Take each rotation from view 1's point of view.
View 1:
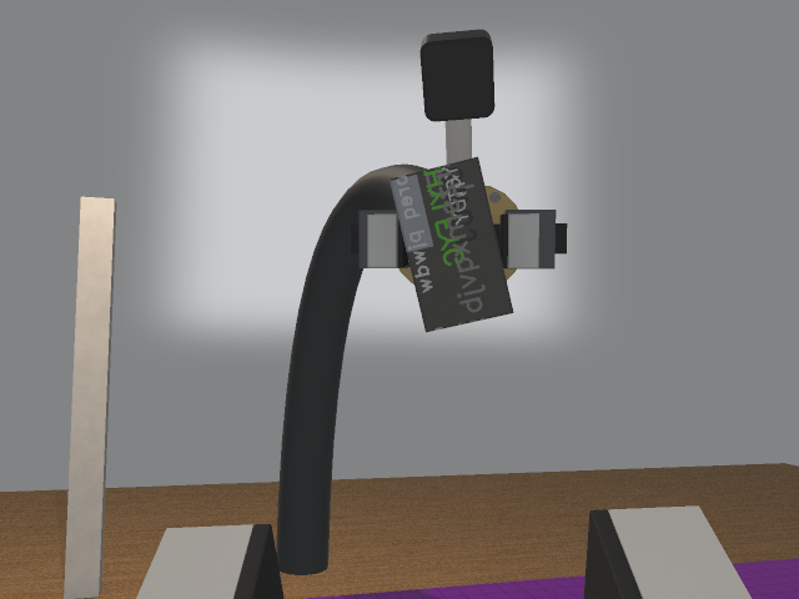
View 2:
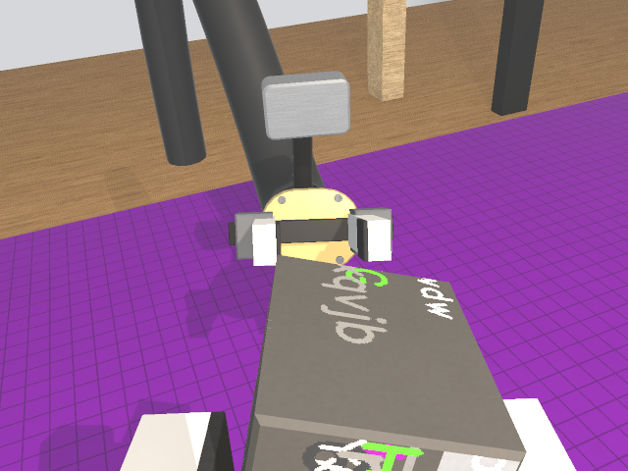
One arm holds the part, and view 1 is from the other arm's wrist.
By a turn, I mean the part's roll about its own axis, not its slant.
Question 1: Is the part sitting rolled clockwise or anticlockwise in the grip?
anticlockwise
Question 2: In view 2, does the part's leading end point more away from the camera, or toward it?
away
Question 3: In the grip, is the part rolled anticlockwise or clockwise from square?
anticlockwise
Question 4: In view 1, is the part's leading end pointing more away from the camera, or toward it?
toward
